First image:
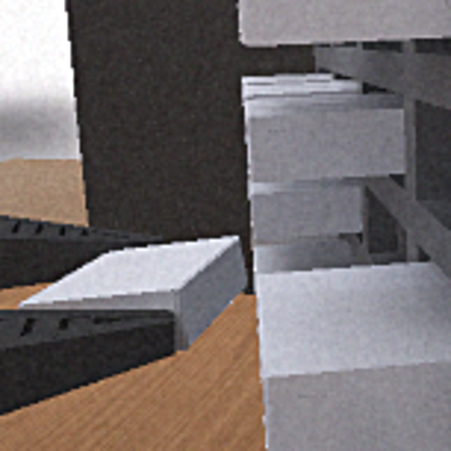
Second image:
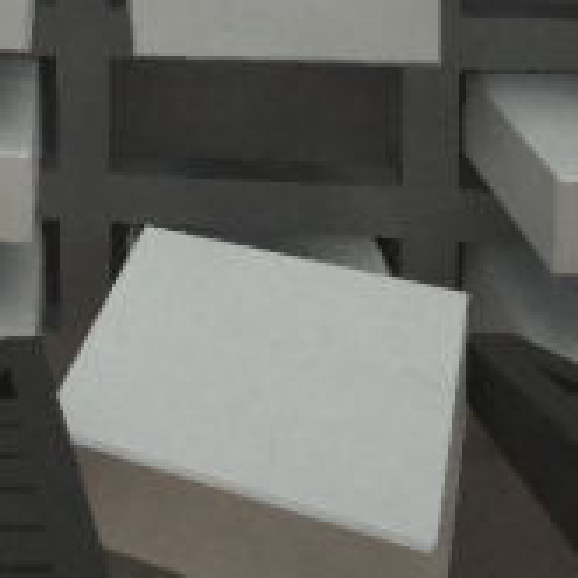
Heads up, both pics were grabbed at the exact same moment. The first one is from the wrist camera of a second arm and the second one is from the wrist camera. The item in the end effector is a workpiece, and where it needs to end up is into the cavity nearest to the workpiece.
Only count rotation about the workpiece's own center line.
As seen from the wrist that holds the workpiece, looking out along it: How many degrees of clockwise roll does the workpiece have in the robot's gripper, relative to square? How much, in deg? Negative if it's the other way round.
-5.3
